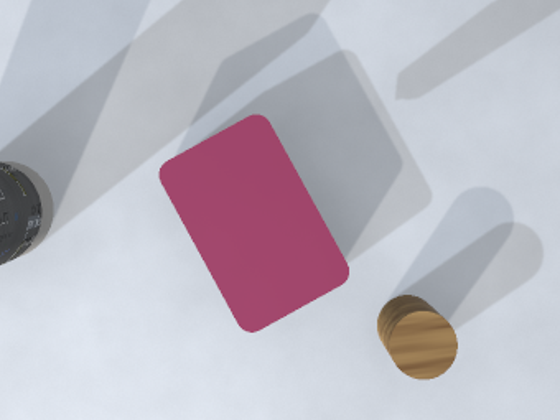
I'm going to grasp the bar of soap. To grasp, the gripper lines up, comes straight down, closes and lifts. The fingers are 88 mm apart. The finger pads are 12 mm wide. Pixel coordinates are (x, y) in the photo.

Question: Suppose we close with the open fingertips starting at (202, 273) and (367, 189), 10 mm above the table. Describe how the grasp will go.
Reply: It's held firmly, and lifts cleanly.
